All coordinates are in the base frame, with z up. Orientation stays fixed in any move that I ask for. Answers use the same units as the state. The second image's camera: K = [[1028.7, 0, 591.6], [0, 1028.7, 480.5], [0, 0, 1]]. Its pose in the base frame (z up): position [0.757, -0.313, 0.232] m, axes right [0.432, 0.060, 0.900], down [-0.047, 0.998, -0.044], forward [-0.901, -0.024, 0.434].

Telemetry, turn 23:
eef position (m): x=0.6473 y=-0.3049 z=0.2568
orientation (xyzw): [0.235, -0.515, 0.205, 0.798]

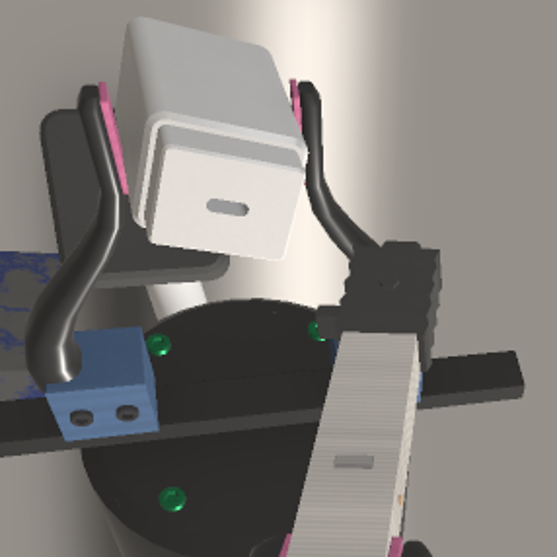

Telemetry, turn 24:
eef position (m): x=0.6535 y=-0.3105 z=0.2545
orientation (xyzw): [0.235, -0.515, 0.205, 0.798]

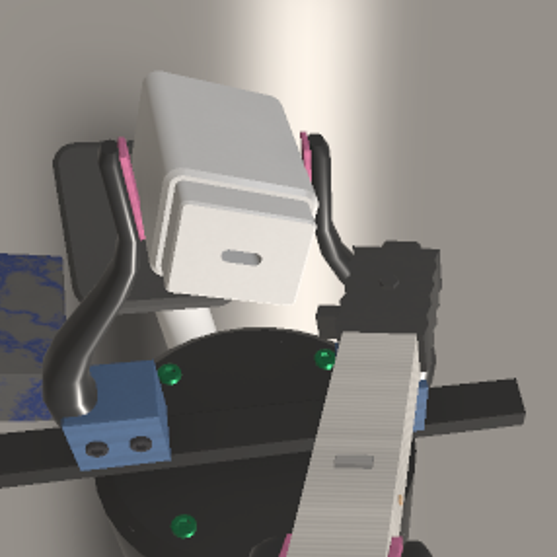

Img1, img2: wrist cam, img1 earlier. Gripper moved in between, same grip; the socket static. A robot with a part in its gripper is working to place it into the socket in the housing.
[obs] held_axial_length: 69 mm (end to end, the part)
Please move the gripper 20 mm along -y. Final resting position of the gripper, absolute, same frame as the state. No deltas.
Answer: x=0.6535 y=-0.3305 z=0.2545
